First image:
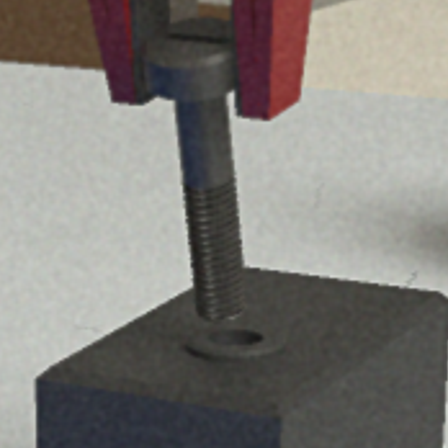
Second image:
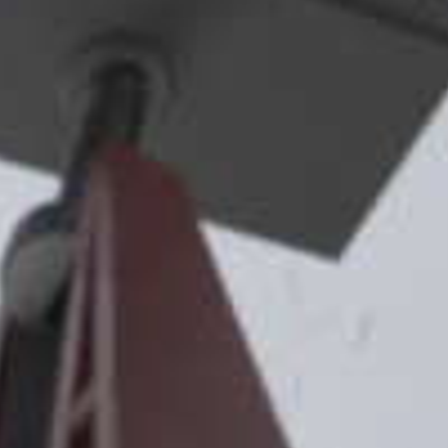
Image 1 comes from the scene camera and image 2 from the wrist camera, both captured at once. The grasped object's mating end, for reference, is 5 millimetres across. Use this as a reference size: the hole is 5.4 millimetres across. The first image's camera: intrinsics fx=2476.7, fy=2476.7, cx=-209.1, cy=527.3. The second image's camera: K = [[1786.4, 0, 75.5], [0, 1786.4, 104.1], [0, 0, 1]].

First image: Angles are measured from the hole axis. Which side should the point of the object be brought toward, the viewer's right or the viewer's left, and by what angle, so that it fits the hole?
The viewer's left, 6°
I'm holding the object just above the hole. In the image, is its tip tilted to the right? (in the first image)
Yes
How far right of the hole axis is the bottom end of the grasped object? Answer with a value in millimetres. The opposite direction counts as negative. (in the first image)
-1.3
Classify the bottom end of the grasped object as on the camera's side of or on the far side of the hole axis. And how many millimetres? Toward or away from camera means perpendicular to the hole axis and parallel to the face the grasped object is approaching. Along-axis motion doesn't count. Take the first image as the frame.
0.5 mm to the camera's side
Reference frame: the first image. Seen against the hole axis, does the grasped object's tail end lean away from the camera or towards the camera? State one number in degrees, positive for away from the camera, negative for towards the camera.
-15
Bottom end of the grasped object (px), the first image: (221, 309)
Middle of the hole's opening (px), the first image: (235, 337)
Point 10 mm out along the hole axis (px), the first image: (238, 235)
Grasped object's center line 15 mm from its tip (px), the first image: (207, 170)
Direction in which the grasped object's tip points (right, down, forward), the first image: [0.19, 0.80, 0.57]
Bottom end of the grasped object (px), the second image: (118, 95)
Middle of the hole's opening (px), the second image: (118, 89)
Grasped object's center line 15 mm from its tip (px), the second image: (93, 188)
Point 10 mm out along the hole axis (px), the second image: (137, 160)
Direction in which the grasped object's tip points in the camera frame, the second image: [0.14, -0.45, 0.88]
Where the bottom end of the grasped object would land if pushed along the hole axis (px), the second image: (112, 76)
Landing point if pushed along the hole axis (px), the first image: (221, 338)
